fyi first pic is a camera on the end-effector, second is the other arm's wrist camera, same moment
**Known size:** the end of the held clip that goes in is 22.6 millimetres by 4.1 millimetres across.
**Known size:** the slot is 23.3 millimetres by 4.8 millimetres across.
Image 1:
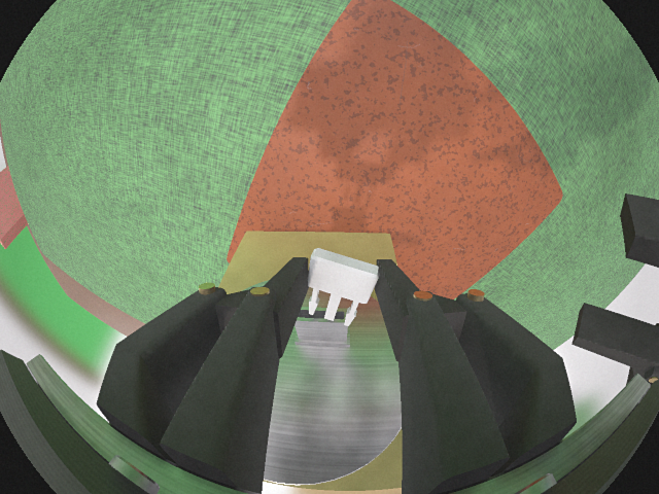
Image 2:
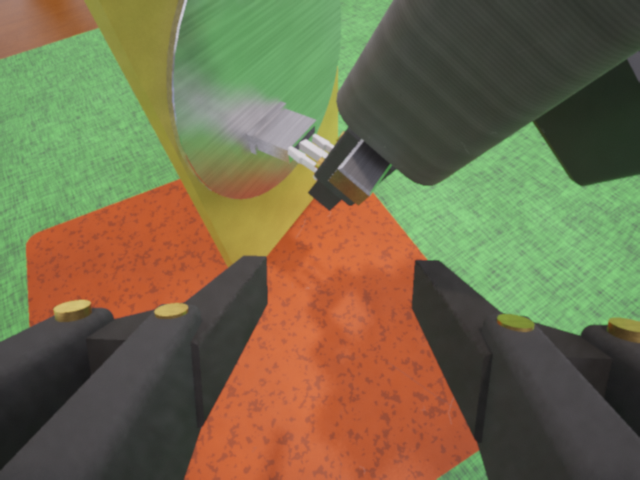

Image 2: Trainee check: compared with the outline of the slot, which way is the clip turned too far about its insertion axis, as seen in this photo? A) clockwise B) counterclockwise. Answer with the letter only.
A

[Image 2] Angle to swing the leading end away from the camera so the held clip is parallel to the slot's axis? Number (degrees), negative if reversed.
-5

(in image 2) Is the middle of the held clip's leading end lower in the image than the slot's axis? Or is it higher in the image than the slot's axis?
Lower

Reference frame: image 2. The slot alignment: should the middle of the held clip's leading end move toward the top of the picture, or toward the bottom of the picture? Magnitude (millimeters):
Up, 1.5 mm

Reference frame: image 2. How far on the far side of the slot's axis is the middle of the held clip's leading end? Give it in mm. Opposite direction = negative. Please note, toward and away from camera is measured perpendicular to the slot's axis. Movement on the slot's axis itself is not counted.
-5.0

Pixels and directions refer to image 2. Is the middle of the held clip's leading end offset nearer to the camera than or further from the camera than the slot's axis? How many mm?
Nearer, 5.0 mm

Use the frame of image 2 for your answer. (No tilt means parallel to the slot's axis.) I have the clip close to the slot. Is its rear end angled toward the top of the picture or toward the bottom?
Bottom

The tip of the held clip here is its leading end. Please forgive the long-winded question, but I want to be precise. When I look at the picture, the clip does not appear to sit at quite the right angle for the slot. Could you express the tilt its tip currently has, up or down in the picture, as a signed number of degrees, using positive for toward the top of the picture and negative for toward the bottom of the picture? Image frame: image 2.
+10°

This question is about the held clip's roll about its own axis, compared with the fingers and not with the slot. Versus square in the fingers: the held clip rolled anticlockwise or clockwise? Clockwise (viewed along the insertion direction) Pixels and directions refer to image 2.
Clockwise
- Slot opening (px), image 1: (321, 314)
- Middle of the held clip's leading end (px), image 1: (329, 316)
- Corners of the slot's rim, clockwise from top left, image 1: (299, 309), (344, 311), (344, 319), (297, 317)
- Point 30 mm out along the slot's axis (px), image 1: (317, 274)
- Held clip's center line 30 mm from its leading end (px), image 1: (342, 274)
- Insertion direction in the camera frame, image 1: [0.02, 0.76, 0.65]
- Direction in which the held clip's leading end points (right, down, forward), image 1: [-0.17, 0.77, 0.62]
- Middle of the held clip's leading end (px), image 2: (301, 143)
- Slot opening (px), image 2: (303, 141)
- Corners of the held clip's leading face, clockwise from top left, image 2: (288, 147), (315, 133), (314, 140), (287, 154)
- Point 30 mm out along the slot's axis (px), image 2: (352, 160)
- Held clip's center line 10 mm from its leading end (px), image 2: (315, 153)
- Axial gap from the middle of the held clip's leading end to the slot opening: 2.4 mm
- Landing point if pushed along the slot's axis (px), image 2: (298, 142)
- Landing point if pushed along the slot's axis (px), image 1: (329, 319)
